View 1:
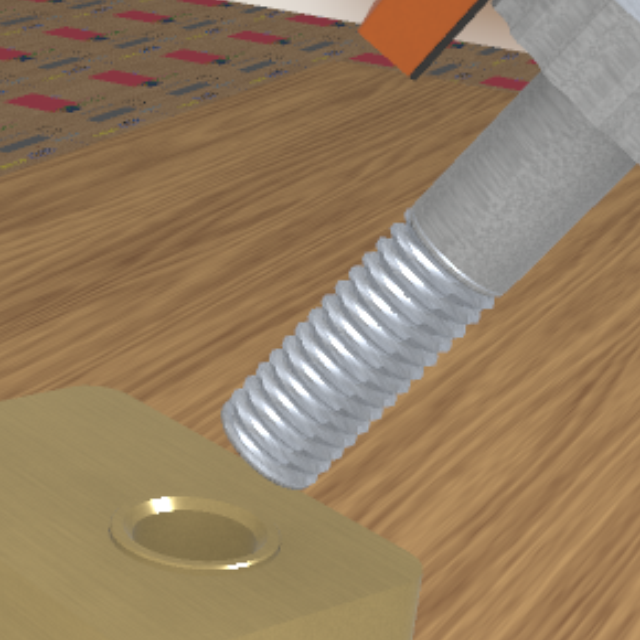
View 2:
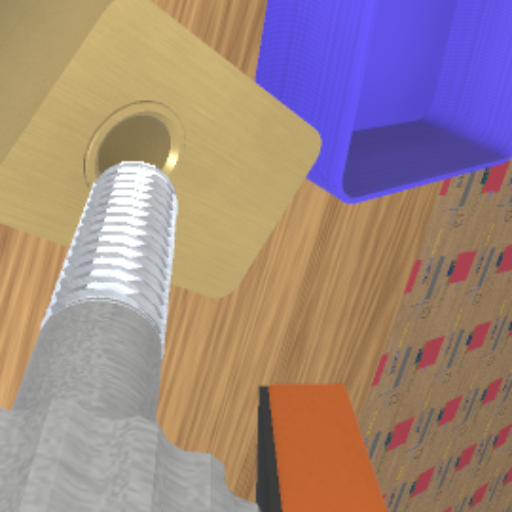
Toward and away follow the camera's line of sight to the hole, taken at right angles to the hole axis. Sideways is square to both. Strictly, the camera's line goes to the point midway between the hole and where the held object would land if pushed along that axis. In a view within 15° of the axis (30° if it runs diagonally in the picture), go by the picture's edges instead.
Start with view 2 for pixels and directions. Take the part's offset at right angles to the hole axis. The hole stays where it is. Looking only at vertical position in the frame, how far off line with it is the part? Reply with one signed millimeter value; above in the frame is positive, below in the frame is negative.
-8.1 mm
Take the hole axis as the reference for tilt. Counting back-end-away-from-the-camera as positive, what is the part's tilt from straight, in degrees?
-25 degrees
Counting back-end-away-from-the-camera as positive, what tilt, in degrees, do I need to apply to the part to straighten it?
25 degrees
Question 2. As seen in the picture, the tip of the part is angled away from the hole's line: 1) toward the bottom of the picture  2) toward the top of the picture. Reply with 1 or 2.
2
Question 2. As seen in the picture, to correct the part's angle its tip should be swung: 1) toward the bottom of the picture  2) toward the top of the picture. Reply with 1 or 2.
1
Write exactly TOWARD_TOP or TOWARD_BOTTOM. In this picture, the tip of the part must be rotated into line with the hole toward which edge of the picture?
TOWARD_BOTTOM
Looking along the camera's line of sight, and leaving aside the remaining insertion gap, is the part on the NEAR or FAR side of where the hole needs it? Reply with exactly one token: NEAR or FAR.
NEAR
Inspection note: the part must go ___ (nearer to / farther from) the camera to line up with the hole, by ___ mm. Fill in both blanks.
Farther from, 6.0 mm
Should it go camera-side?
No.
